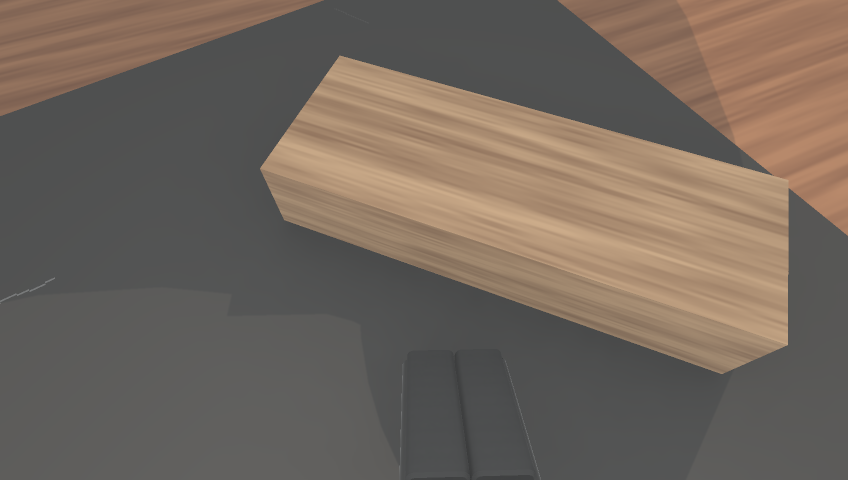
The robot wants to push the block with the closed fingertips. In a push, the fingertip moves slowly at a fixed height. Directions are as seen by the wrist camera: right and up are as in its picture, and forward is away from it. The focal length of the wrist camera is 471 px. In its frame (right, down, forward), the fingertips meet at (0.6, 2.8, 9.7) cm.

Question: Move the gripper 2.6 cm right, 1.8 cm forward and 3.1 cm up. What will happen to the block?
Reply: It slides, and turns counterclockwise by about 25° (seen from above).

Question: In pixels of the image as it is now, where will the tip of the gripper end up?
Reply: (557, 226)

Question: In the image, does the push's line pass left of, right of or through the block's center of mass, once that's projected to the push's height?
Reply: Right of it
